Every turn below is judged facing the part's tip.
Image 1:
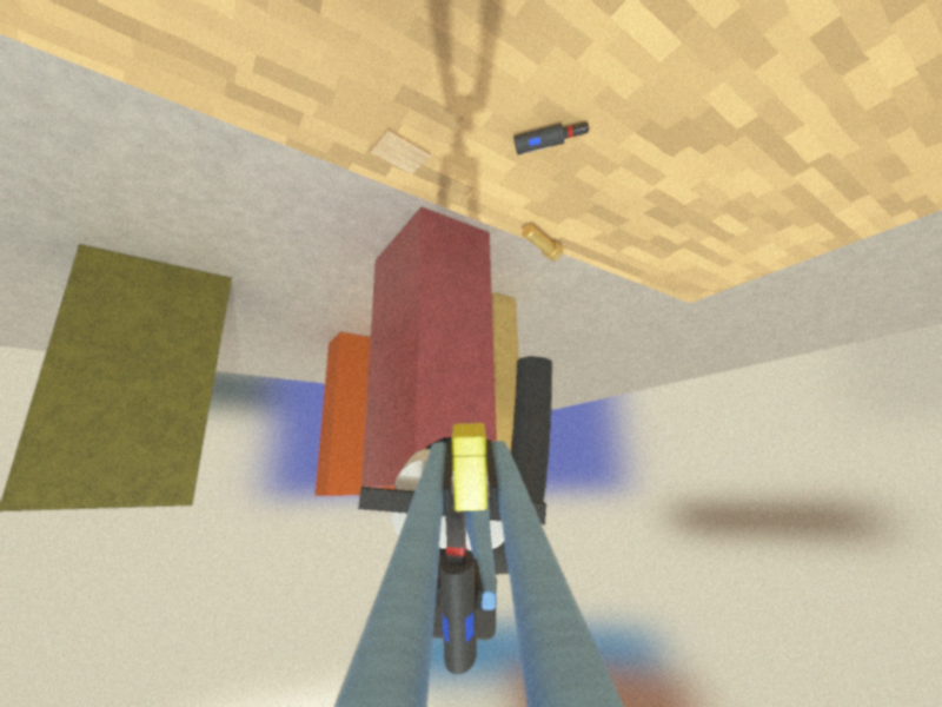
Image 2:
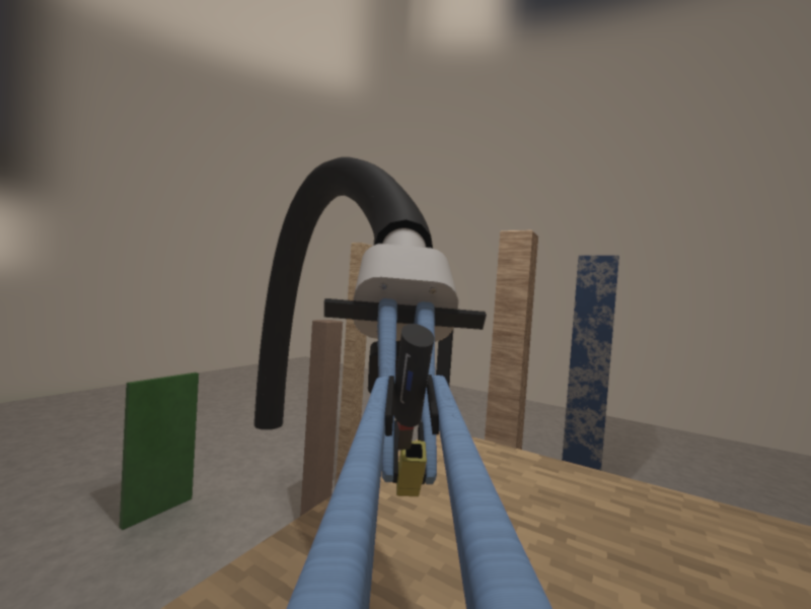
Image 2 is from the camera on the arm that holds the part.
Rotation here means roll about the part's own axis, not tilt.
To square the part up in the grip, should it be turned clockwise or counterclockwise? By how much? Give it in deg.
12 deg counterclockwise
